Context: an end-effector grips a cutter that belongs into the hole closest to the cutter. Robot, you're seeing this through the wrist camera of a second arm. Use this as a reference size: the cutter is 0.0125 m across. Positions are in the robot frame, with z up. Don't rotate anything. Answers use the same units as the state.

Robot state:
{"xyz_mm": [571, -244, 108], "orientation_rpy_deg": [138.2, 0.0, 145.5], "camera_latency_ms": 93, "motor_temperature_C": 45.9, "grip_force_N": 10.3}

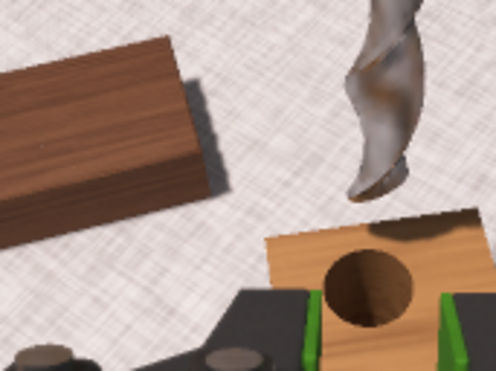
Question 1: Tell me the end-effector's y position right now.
-244
